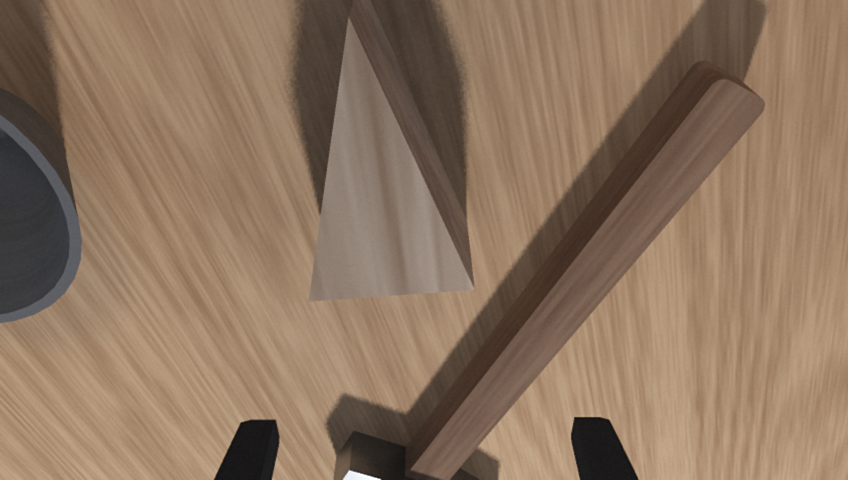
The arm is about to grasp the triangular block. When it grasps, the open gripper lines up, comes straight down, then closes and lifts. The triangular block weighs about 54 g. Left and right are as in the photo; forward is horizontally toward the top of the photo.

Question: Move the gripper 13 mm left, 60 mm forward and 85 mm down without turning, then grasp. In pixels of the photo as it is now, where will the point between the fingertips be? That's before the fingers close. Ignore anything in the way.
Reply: (374, 15)

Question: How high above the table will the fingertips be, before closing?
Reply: 23 mm

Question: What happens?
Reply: It's held firmly, and lifts cleanly.

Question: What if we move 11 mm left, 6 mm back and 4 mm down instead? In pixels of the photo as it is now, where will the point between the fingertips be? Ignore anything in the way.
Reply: (374, 432)

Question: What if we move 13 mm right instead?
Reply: (490, 427)

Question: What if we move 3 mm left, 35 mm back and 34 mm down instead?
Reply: (413, 410)
